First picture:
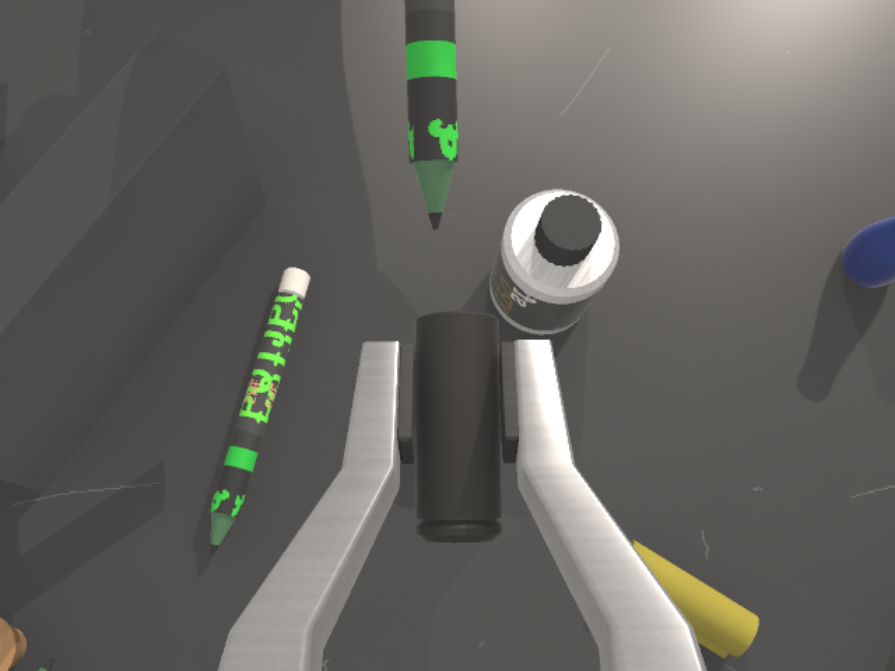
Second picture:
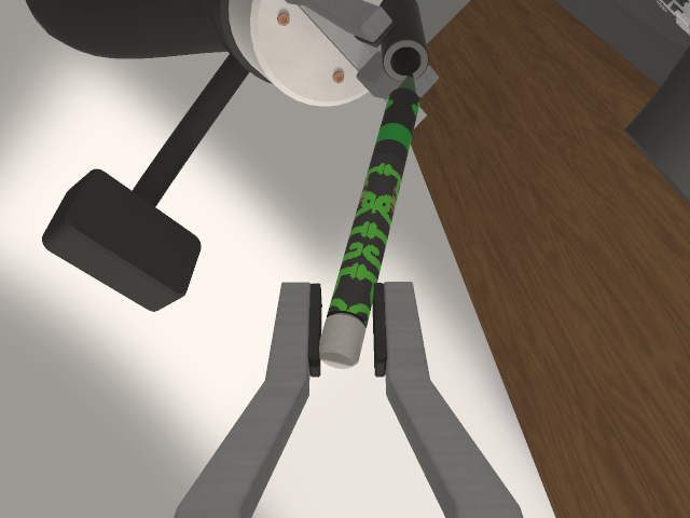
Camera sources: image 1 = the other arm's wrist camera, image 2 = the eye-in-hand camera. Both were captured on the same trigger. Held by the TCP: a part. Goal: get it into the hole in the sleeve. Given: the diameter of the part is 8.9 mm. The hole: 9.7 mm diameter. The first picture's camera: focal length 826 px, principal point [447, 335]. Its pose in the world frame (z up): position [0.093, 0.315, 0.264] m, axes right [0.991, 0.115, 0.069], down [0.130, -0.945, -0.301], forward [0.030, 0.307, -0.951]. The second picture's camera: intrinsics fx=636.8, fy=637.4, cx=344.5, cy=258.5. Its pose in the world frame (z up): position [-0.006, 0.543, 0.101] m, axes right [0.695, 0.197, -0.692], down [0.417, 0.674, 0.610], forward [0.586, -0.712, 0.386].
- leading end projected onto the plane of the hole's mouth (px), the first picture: [436, 322]
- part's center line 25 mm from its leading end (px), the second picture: [395, 132]
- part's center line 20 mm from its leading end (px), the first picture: [432, 117]
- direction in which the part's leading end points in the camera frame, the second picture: [0.22, -0.79, 0.57]
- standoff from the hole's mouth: 17.2 mm
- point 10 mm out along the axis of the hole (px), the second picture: [408, 76]
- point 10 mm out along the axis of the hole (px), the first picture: [455, 263]
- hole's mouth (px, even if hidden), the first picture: [456, 318]
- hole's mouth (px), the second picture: [405, 61]
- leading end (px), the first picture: [435, 229]
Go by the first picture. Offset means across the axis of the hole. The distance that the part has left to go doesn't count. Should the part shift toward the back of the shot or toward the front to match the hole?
Toward the front
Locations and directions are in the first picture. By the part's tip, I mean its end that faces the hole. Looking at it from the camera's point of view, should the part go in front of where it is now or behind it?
front
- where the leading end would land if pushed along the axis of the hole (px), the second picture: [407, 46]
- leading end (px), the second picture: [411, 73]
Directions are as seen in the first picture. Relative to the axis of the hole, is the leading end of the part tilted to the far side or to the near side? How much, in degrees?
17 degrees to the far side
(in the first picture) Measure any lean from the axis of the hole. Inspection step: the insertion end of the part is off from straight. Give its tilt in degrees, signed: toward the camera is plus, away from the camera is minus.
-17°
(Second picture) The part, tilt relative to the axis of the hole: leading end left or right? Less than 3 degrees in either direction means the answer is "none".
right
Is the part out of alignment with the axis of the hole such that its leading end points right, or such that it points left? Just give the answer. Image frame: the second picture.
right
